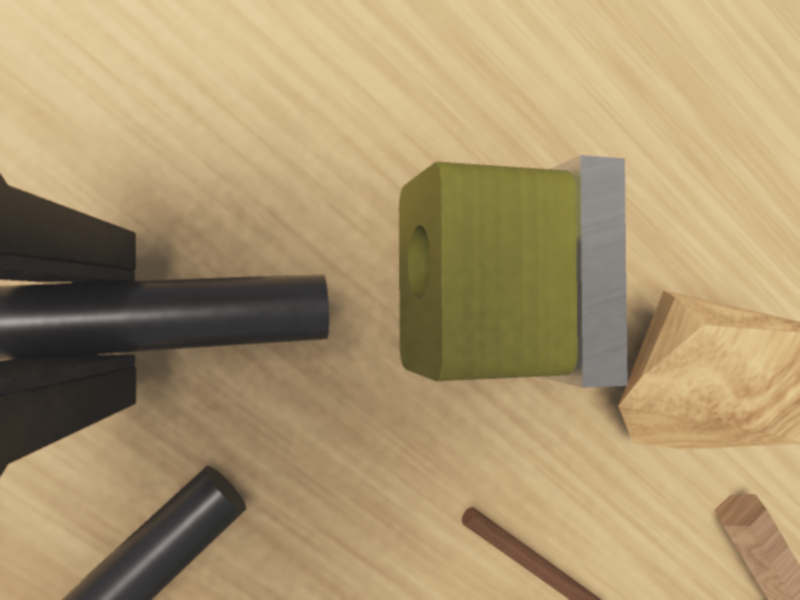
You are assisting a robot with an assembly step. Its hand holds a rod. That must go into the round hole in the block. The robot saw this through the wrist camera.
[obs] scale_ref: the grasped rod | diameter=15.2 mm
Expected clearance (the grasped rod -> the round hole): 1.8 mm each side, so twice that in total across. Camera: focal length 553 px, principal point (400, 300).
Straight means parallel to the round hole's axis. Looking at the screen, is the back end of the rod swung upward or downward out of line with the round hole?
downward
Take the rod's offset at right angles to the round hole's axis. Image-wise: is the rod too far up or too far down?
Too far down
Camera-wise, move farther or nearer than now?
Farther
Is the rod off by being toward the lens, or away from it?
Toward the lens, 7.8 mm.
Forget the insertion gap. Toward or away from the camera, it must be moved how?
Away from the camera
